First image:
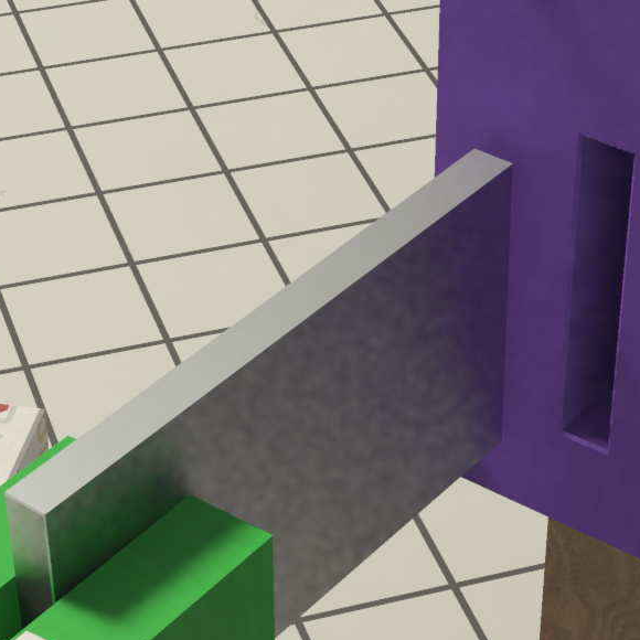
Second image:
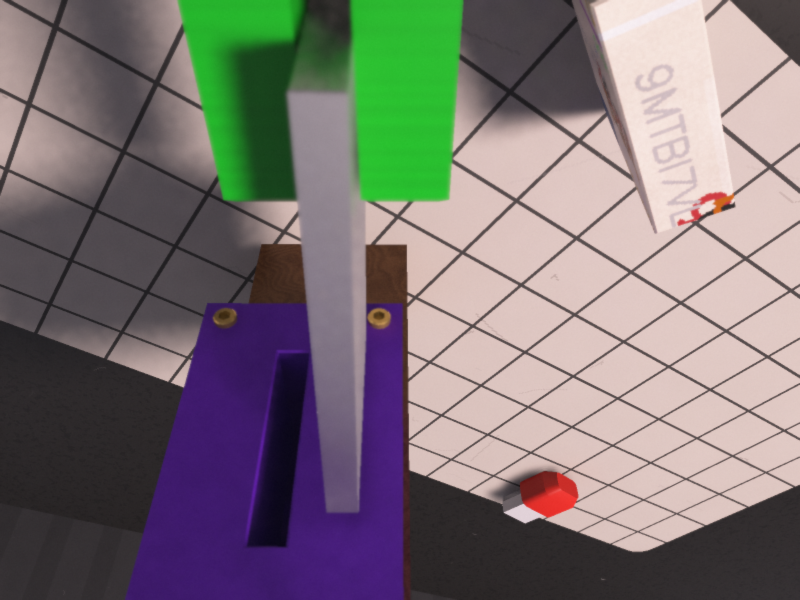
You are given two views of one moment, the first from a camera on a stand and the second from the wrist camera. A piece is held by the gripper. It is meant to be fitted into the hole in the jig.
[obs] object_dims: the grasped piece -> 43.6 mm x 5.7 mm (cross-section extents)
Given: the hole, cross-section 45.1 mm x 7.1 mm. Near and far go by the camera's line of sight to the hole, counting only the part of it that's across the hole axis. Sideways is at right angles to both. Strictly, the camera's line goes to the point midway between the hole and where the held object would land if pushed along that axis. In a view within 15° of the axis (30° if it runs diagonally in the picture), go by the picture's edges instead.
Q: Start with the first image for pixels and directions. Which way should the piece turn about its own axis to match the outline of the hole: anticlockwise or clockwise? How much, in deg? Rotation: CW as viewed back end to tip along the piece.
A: 0 deg
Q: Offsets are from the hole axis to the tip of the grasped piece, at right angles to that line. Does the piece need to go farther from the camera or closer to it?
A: Closer to the camera, by 11.1 mm.
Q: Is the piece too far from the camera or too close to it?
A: Too far from the camera, by 11.1 mm.
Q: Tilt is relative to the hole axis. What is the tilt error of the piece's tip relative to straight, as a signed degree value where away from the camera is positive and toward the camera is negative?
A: -2°
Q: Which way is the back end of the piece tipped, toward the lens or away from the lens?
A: Away from the lens
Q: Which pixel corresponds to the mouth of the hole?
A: (594, 300)
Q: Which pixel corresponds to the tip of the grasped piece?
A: (489, 299)
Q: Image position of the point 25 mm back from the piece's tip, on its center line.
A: (370, 395)
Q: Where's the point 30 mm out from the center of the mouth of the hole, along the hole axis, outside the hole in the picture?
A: (459, 418)
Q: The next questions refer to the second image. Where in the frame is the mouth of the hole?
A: (281, 437)
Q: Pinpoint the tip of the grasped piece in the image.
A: (348, 413)
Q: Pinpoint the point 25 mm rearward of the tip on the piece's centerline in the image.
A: (345, 330)
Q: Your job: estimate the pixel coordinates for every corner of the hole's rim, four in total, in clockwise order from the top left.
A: (278, 351), (309, 351), (285, 545), (246, 545)
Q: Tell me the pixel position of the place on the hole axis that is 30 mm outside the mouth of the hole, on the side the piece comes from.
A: (259, 341)
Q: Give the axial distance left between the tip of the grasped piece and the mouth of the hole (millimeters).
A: 2.9
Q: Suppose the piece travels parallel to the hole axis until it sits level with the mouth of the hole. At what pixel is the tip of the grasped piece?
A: (349, 421)
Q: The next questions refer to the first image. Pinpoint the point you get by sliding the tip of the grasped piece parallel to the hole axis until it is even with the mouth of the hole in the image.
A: (502, 289)
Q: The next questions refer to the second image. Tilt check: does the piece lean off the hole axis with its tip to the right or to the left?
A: left
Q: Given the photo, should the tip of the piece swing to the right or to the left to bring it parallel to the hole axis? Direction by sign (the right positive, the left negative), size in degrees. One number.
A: 2
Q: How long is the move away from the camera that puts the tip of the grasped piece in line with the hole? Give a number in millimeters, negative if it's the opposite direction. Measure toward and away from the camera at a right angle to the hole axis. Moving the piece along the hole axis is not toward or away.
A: -0.8
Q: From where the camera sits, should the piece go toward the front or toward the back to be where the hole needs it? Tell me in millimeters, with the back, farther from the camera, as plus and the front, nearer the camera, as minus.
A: -0.8 mm
